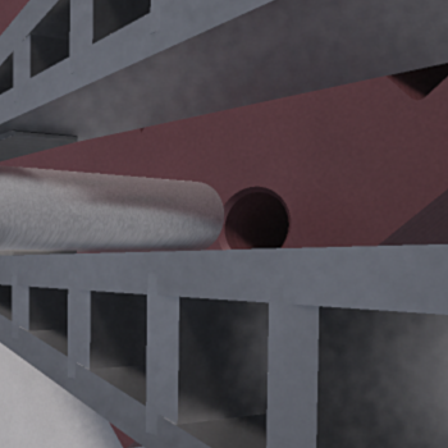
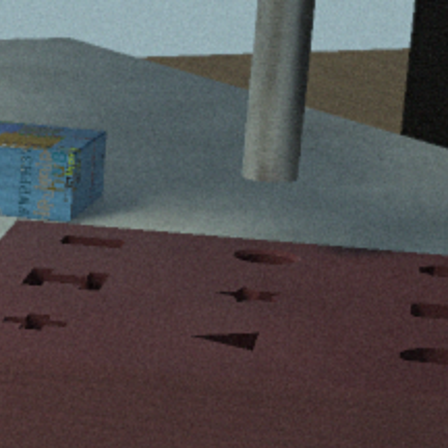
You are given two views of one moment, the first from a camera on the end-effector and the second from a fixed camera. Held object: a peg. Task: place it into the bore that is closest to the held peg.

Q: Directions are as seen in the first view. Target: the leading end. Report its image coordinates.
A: [192, 217]
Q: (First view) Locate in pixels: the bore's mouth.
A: [252, 226]
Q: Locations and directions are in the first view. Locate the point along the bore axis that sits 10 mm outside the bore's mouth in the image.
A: [221, 225]
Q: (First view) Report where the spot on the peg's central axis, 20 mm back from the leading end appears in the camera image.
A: [118, 214]
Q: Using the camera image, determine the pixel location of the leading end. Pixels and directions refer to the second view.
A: [269, 177]
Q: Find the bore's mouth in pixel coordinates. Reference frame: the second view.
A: [266, 256]
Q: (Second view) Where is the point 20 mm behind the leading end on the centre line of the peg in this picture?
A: [277, 92]
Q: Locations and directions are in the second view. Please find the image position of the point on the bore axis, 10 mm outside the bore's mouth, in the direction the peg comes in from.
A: [270, 215]
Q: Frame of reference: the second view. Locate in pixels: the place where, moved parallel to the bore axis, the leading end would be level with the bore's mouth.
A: [262, 256]
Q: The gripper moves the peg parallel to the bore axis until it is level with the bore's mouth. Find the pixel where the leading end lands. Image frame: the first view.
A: [253, 221]
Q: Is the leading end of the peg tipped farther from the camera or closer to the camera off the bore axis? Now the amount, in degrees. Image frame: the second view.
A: 0.5° closer
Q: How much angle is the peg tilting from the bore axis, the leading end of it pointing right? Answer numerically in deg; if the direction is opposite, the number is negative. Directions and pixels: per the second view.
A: -0.5
